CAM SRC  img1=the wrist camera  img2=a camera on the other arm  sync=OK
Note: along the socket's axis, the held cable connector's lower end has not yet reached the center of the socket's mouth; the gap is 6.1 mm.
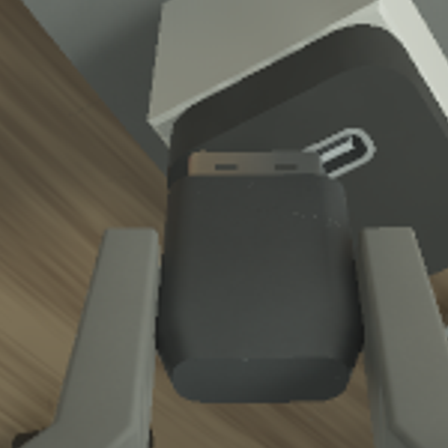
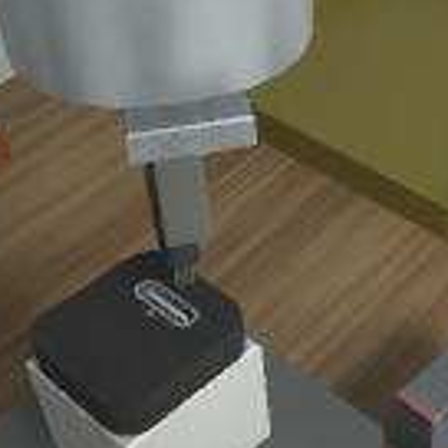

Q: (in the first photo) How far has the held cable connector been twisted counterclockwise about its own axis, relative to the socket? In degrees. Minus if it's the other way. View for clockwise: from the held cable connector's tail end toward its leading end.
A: -31.7

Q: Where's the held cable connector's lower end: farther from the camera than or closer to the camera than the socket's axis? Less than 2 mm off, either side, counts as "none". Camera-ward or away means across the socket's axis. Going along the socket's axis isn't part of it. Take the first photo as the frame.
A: Closer

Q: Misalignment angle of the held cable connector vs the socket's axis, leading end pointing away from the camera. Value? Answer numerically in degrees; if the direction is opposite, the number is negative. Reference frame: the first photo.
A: 0.7
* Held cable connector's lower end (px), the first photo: [255, 163]
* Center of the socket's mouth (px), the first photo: [308, 169]
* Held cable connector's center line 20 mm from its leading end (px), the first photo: [257, 257]
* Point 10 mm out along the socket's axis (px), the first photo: [312, 211]
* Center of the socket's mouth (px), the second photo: [166, 302]
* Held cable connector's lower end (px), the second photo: [180, 261]
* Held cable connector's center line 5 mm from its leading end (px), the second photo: [178, 248]
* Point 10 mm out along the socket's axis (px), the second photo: [160, 276]
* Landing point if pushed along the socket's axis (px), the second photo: [183, 277]
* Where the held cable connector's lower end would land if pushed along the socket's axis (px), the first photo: [254, 138]

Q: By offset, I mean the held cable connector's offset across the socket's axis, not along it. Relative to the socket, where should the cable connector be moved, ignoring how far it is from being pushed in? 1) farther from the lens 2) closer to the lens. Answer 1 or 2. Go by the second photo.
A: 2

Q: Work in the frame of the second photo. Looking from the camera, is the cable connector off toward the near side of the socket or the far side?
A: Far side
